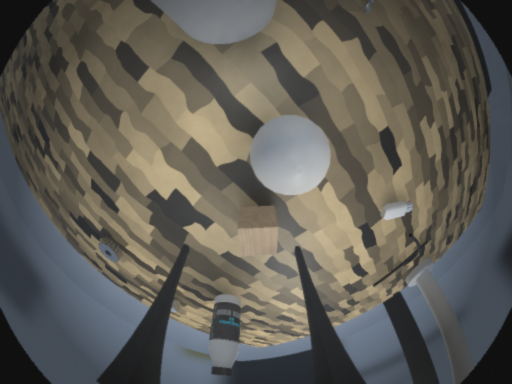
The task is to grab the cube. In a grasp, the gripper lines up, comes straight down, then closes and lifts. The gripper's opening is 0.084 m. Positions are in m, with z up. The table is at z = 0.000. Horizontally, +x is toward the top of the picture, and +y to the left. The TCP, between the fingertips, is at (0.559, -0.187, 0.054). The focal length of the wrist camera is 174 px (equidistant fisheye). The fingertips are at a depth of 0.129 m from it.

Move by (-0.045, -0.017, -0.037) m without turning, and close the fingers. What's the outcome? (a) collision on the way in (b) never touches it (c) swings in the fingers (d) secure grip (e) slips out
b
